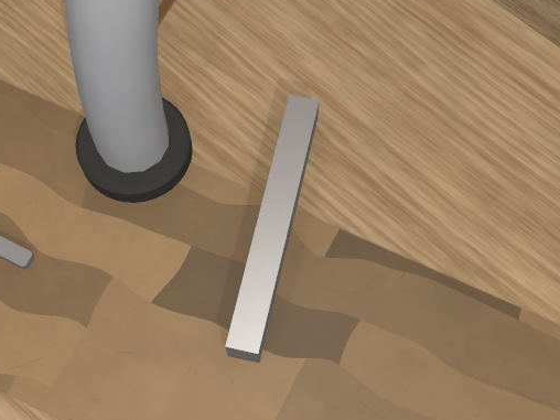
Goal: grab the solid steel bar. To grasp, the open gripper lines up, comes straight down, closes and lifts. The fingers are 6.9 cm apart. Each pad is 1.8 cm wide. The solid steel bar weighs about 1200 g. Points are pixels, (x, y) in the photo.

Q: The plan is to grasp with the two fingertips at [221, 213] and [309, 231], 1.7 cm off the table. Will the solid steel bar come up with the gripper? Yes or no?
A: Yes
